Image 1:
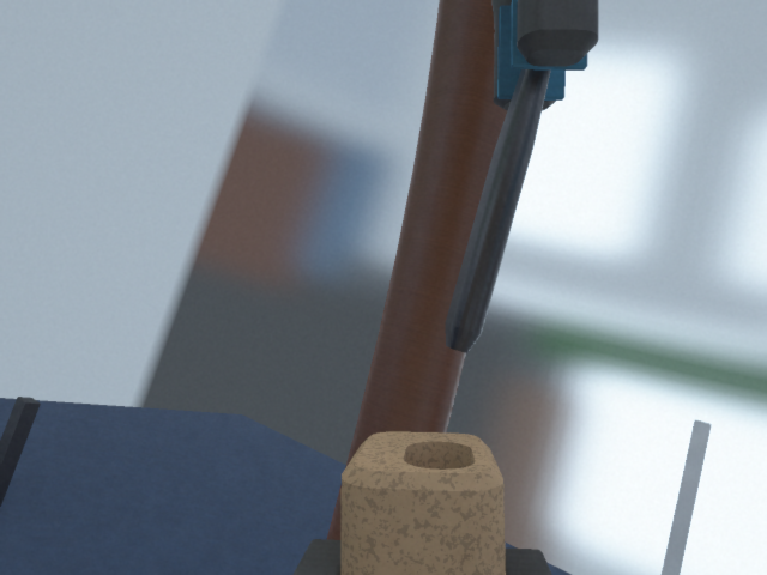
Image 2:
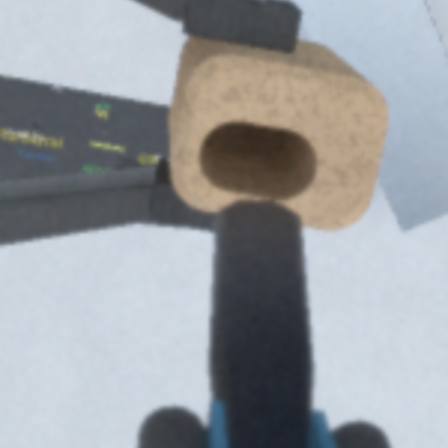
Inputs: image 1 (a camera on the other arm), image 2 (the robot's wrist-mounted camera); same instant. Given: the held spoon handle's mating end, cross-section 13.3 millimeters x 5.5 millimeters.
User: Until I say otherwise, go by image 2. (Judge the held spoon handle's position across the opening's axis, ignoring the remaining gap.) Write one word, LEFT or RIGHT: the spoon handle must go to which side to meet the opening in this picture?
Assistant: RIGHT

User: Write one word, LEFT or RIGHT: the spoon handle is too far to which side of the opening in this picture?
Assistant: LEFT

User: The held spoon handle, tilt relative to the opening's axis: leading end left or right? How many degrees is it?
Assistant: 4° right

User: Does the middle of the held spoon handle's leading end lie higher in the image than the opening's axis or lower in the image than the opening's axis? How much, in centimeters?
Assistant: 0.3 cm lower

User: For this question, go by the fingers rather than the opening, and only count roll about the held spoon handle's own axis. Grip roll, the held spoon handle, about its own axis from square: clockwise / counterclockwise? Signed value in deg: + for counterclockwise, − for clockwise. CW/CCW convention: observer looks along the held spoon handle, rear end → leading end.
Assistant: 3

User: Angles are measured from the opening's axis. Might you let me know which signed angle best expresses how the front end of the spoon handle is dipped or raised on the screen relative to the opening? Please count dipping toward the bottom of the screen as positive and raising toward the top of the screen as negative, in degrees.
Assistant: -16°

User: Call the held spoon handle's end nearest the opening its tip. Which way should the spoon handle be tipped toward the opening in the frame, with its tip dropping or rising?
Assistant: dropping

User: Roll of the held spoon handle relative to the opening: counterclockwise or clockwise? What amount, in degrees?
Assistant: 7° counterclockwise

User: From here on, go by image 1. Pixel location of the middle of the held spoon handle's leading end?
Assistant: (456, 349)

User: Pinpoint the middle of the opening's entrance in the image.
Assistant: (438, 453)

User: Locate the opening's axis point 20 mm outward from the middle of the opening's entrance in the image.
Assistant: (437, 344)

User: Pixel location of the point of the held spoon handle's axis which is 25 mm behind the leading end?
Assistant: (492, 219)

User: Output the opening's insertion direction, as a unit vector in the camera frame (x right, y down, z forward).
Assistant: [0.00, 1.00, -0.09]

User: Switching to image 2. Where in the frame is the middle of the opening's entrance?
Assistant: (258, 161)

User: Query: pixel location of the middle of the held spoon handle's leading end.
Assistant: (258, 209)

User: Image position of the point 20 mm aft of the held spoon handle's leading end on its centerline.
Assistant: (259, 284)

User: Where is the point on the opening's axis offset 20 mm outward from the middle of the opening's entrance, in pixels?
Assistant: (269, 190)

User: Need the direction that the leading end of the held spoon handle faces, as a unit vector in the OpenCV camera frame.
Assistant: [0.03, -0.45, 0.89]

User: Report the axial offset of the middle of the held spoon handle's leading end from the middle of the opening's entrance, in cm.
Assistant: 1.9

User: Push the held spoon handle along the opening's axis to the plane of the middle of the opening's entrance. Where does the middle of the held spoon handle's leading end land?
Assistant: (248, 179)

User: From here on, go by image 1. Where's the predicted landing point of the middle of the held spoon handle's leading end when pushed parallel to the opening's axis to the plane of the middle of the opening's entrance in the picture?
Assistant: (457, 455)
